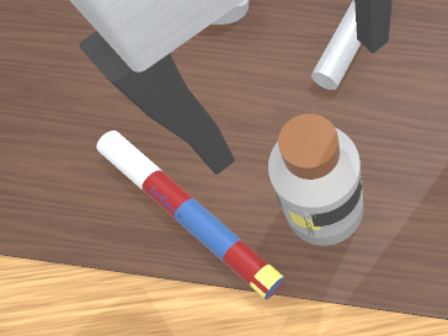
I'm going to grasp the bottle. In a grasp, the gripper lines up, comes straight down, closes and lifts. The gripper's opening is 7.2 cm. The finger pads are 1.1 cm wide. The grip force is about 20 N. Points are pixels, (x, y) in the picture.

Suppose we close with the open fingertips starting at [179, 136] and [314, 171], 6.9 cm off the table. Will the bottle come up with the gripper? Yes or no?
No
